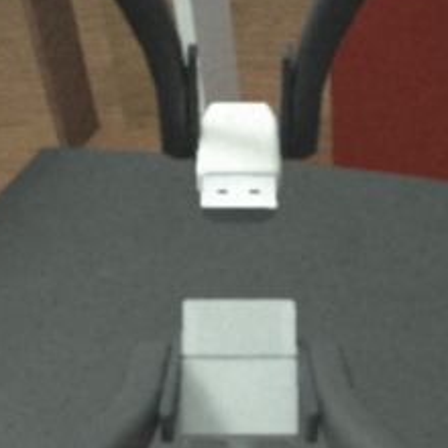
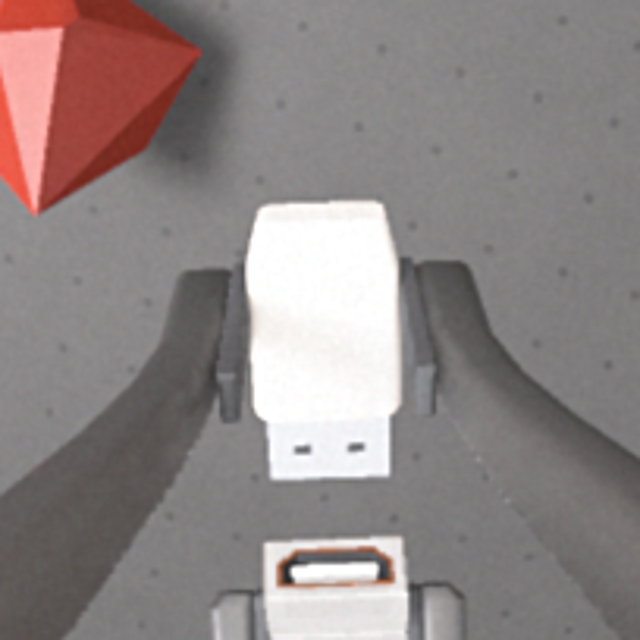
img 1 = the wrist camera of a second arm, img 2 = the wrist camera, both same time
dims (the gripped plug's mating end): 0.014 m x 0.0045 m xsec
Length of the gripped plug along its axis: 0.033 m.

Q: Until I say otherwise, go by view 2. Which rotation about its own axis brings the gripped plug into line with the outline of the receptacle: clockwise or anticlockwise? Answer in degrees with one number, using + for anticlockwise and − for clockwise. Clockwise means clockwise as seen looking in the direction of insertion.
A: 0
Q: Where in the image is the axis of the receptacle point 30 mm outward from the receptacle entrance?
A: (328, 423)
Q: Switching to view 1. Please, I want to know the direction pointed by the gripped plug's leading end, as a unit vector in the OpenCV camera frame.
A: [-0.01, 0.83, -0.56]
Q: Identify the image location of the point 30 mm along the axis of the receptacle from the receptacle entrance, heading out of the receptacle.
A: (238, 165)
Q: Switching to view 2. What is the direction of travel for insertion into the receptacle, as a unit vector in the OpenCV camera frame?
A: [0.04, 0.73, 0.69]
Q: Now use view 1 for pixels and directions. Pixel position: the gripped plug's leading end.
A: (238, 215)
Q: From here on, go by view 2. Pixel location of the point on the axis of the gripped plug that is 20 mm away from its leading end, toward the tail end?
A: (324, 320)
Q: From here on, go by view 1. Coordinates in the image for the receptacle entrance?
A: (239, 309)
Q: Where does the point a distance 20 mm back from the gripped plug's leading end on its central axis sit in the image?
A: (239, 149)
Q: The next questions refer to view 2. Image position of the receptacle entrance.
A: (335, 567)
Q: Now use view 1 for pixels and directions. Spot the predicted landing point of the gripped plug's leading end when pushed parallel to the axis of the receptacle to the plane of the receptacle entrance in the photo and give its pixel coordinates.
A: (238, 312)
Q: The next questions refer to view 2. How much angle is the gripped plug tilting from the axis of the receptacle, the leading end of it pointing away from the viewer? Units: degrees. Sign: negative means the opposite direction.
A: -18
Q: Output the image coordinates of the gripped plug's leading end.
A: (330, 468)
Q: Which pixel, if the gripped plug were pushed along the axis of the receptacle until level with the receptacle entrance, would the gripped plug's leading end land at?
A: (334, 557)
